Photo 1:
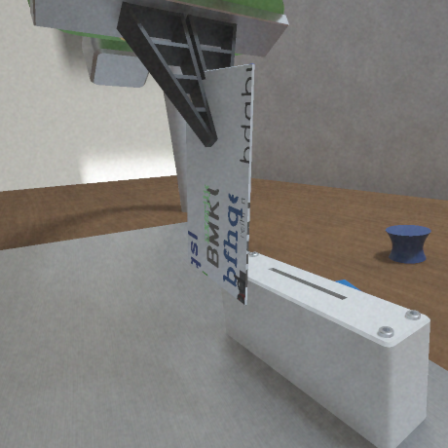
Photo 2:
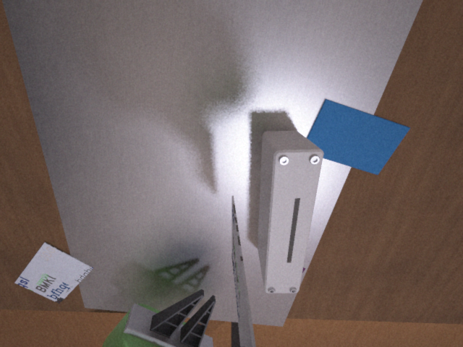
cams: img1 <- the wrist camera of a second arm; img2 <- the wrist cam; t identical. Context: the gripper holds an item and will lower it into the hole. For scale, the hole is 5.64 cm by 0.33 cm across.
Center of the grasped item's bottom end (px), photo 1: (214, 280)
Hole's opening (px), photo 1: (303, 281)
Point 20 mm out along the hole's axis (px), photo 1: (301, 243)
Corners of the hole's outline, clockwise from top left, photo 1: (267, 269), (272, 267), (347, 297), (342, 299)
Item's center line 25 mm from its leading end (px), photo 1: (214, 226)
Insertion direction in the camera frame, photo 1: [0.04, 0.97, 0.25]
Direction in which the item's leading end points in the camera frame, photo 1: [-0.08, 0.96, 0.27]
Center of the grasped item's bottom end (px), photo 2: (232, 230)
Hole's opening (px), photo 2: (292, 233)
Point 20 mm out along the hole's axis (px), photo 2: (302, 257)
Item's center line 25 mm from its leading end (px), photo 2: (236, 267)
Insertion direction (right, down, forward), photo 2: [0.01, -0.42, 0.91]
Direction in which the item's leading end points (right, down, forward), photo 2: [-0.06, -0.50, 0.87]
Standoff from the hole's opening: 9.8 mm
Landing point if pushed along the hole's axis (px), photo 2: (232, 219)
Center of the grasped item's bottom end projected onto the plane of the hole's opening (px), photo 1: (216, 301)
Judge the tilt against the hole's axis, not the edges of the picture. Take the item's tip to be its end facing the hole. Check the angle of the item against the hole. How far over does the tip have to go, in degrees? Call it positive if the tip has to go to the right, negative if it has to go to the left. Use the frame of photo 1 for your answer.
+6.5°
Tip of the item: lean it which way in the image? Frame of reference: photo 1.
Right
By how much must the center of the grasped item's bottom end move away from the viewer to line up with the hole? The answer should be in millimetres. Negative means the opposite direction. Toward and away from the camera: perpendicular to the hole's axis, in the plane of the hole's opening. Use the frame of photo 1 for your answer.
+11.6
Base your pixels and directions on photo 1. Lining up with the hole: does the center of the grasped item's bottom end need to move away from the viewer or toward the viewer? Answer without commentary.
Away
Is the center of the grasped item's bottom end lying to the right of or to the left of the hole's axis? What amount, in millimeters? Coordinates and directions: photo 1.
41.1 mm left
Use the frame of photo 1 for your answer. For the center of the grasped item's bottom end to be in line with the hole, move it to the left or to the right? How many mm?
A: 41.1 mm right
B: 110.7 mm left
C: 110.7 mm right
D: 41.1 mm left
A
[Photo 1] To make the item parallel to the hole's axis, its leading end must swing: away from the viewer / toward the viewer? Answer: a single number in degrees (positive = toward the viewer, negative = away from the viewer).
+2.3
